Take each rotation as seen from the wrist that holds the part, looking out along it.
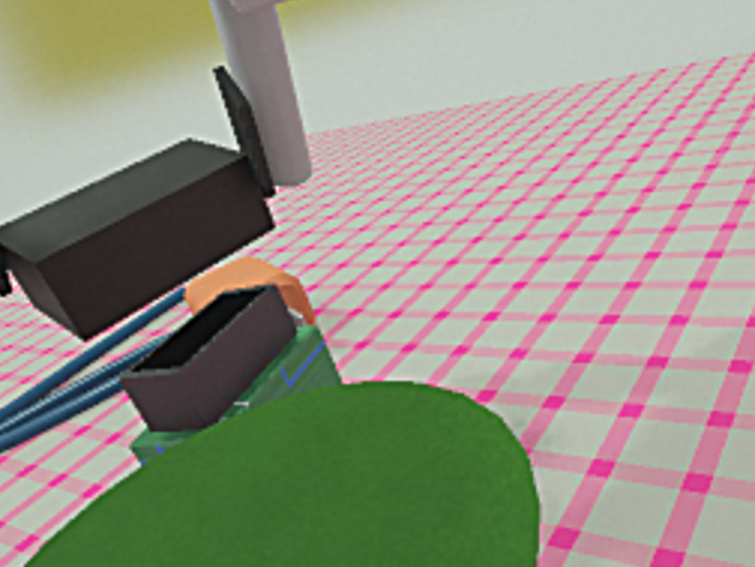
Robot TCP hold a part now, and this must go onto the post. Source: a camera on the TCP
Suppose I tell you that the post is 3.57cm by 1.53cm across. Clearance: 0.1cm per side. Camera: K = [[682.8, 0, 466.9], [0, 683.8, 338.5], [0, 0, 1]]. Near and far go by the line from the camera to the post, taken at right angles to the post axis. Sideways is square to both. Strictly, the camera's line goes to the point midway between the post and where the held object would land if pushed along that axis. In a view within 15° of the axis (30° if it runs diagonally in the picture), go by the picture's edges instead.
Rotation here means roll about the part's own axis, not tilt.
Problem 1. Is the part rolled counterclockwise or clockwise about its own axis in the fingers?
counterclockwise
